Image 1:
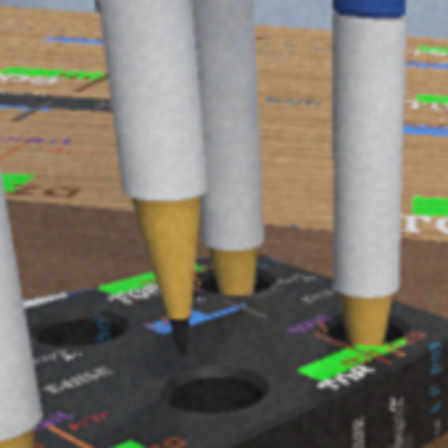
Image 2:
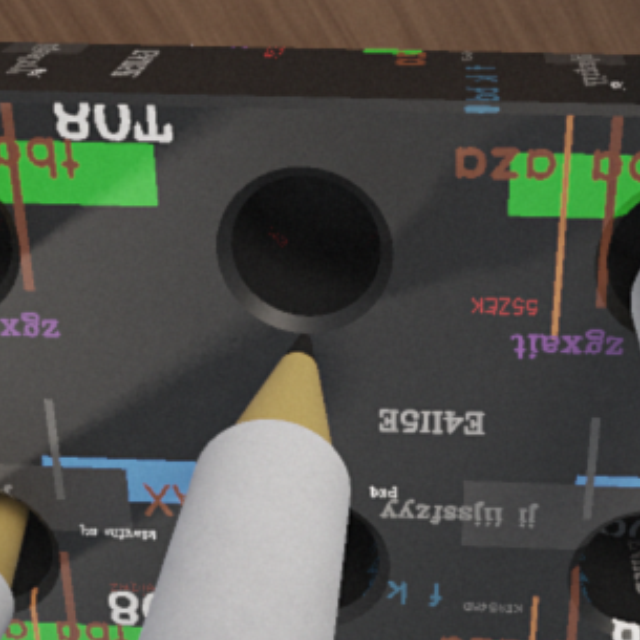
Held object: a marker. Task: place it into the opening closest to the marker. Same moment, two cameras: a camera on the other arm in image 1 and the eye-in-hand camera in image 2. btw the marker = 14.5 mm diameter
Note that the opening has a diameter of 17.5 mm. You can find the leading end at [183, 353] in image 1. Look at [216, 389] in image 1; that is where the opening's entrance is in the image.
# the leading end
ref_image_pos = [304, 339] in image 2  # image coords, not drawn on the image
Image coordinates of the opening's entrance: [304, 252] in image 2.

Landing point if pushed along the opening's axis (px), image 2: [309, 320]
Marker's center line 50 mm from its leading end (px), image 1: [154, 89]
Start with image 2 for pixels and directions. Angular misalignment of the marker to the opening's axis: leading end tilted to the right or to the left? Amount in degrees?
Left, 1.2 deg
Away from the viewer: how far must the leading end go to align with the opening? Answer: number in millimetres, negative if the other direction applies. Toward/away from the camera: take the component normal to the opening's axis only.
-8.2
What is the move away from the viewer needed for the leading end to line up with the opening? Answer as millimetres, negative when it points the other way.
-8.2
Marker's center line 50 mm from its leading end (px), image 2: [246, 601]
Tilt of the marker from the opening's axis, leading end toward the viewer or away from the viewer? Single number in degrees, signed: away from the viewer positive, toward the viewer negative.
0.5
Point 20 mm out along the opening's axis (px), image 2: [281, 324]
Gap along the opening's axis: 5.1 mm
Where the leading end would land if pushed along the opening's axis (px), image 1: [185, 376]
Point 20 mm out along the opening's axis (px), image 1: [209, 292]
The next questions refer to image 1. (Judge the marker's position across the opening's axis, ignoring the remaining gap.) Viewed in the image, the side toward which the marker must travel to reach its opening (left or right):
Right
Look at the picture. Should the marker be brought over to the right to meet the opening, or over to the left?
right
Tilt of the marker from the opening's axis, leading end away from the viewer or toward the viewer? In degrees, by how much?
Away, 1.0 deg
